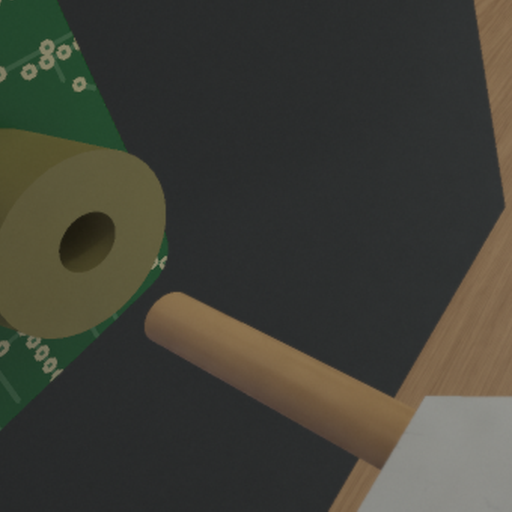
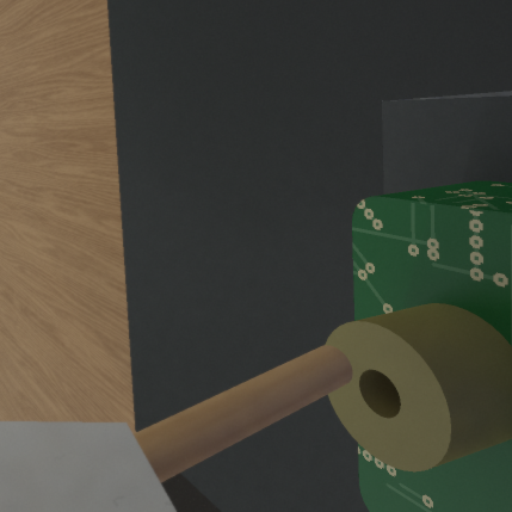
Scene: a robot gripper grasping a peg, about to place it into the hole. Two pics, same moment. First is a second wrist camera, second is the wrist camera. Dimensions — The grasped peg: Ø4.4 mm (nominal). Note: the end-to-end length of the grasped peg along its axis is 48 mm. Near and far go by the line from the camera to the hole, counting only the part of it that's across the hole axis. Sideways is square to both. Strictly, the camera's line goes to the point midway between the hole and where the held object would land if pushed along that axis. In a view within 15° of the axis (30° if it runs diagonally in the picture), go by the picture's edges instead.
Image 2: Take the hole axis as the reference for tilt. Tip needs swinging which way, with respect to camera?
Toward the camera.

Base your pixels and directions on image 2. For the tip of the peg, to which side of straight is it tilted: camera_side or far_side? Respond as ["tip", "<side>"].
["tip", "far_side"]

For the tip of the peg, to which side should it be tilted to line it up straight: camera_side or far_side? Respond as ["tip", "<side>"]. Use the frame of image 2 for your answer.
["tip", "camera_side"]

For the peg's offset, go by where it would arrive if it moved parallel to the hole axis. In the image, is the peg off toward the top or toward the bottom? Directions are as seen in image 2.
Top

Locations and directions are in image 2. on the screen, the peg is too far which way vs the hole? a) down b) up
b

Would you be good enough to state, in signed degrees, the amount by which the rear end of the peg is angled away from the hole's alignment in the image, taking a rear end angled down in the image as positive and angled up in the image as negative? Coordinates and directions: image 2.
+8°

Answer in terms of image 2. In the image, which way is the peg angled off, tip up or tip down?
Tip up

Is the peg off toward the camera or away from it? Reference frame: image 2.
toward

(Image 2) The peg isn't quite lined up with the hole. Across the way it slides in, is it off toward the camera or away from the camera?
toward

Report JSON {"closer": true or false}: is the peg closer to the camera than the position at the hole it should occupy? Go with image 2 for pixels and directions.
{"closer": true}
